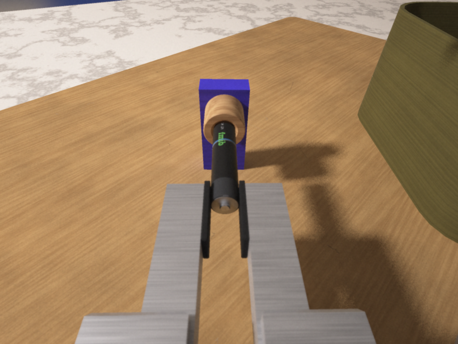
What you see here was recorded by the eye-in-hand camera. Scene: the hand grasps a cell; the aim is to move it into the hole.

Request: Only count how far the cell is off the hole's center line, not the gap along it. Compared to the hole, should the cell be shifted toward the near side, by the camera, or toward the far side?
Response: Toward the far side, 3 mm.
